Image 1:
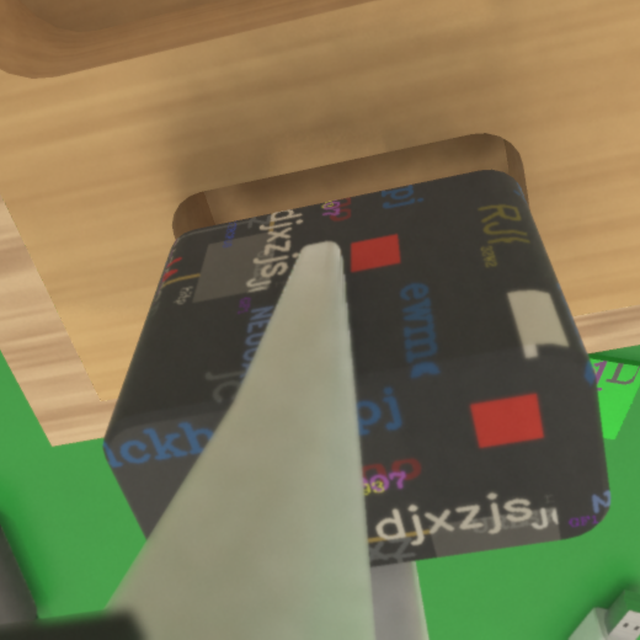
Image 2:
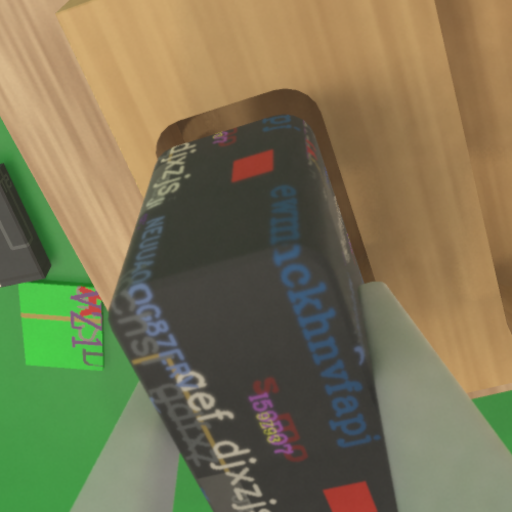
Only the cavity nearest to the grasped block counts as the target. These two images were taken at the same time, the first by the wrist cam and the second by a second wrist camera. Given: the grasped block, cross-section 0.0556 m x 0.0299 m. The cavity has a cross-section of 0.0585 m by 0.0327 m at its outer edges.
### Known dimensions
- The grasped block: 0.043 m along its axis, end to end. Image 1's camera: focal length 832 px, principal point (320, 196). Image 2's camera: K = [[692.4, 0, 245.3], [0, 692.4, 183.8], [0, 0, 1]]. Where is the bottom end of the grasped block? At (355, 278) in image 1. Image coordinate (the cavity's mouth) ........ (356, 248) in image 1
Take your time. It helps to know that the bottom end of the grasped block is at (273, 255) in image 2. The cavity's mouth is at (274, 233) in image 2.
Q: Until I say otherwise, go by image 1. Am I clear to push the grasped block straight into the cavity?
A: Yes. It's lined up and straight, so push it straight in.
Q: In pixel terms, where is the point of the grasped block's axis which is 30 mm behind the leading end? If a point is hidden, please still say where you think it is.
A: (357, 408)
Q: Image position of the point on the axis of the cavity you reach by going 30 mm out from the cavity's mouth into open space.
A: (358, 364)
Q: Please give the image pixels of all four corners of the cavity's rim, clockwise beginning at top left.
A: (160, 200), (517, 124), (543, 294), (219, 354)
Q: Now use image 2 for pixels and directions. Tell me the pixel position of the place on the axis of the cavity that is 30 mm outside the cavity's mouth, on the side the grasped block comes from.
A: (276, 330)
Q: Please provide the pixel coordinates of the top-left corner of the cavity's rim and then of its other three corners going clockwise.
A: (144, 131), (310, 78), (388, 321), (246, 356)
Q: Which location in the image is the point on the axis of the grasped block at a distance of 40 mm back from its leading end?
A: (274, 413)
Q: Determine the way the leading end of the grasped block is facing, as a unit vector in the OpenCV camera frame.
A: [0.03, -0.47, 0.88]
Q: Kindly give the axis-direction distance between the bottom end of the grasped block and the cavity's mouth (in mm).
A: 8 mm
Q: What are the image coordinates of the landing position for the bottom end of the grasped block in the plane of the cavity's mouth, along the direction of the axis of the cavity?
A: (272, 232)
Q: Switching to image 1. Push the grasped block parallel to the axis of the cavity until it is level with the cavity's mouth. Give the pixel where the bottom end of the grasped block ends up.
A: (355, 250)
